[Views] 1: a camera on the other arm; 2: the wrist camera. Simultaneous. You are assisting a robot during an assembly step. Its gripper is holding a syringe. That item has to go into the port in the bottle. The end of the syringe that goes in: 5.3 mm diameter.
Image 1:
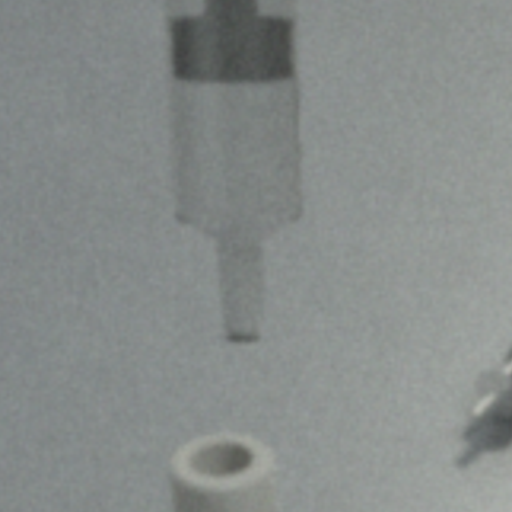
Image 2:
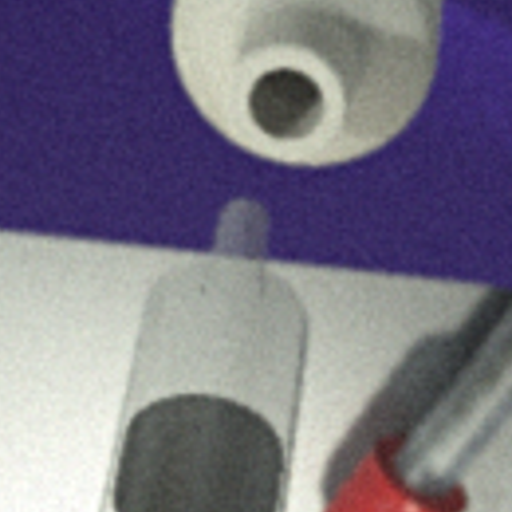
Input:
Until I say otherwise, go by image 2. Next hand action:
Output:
Swing the syringe's tail end 4.2° left and 14.9° toward the camera, pivoting on its tip. Move the syringe 7 mm toward the camera. Then slide it straight in.
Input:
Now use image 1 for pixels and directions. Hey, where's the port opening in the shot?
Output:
[221, 459]
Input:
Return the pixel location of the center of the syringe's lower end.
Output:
[243, 338]
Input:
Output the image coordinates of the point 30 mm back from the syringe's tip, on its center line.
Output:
[232, 74]
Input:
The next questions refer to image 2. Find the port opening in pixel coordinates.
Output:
[286, 104]
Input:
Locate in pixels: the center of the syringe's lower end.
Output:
[245, 217]
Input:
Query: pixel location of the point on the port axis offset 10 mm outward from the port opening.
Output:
[275, 142]
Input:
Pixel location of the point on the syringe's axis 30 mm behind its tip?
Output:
[203, 452]
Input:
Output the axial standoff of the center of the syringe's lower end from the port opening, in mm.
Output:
12 mm
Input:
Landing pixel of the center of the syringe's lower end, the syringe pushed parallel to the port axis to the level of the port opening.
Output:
[260, 166]
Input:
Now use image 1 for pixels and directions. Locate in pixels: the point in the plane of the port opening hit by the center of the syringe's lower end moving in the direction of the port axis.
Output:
[250, 429]
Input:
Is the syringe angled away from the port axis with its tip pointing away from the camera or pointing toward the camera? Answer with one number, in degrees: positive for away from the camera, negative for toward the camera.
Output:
-15.3
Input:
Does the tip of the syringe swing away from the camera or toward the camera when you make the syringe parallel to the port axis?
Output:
away
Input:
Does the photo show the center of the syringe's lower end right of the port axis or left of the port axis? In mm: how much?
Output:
right, 4 mm
